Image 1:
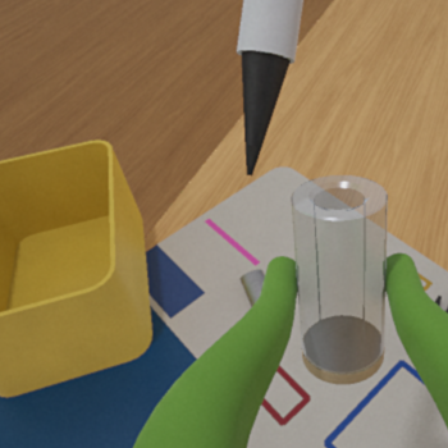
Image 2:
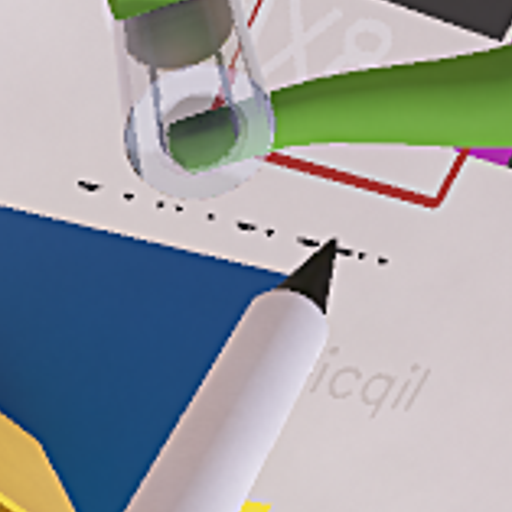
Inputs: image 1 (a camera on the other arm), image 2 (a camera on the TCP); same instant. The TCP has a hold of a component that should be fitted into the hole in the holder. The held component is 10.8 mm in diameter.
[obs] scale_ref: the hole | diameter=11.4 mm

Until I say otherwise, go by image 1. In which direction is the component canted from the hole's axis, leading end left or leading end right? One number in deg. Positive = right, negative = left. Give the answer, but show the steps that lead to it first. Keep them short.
Leading end at (249,175)
20 mm back along its center line: (264,69)
If it were straight, that would be at (237,69)
The difference has a component of 23.0 px right
At about 5.61 px/mm, that's 23.0 / 5.61 = 4.1 mm
Its back end leans asin(4.1 / 20) = 12° that way, so its leading end points left
Final answer: -12

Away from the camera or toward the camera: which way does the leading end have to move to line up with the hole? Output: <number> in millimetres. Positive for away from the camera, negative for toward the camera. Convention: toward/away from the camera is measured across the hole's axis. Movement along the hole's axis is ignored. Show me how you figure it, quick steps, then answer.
Image 1: leading end at (249,175), hole at (339,194)
Image 2: leading end at (333,240), hole at (199,135)
Let g be the gap along the axis, d the offset away from image 1's camera, and s the offset to the right in image 1
s ≈ -17.9 mm
In image 1 it looks 4.1 mm out along the axis: 0.89 g + 0.46 d + 0.04 s = 4.1
In image 2 it looks 15.3 mm across the axis (right is positive): -0.97 d - 0.23 s = 15.3
Solving: g = 11.4 mm, d = -11.5 mm
Final answer: +11.5

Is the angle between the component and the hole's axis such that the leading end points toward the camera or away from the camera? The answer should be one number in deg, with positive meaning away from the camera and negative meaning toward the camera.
-23
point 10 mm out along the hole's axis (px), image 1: (338,152)
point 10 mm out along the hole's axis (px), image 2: (206,171)
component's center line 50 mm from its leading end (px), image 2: (213,455)
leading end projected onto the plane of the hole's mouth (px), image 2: (320,199)
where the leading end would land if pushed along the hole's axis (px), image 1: (255,226)
